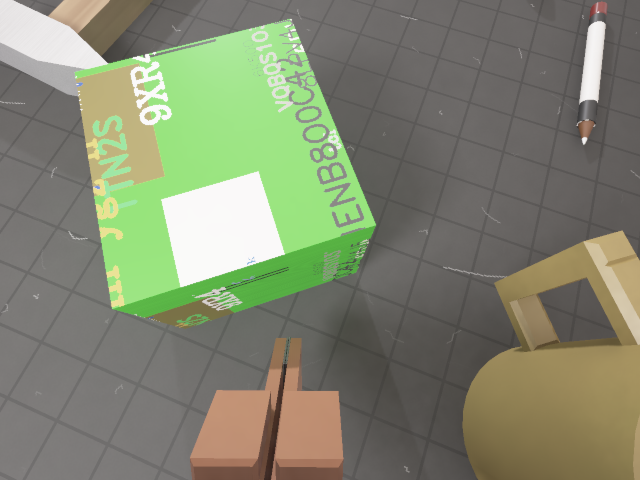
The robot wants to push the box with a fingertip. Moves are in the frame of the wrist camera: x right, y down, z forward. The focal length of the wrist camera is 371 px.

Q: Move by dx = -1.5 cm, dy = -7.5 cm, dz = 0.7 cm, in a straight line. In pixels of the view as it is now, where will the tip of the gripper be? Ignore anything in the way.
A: [252, 157]

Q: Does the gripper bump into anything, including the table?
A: Yes

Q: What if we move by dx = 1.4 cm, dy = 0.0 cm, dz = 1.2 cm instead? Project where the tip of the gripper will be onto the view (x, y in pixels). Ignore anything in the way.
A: [327, 352]

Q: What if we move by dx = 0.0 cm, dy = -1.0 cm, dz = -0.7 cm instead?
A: [287, 338]
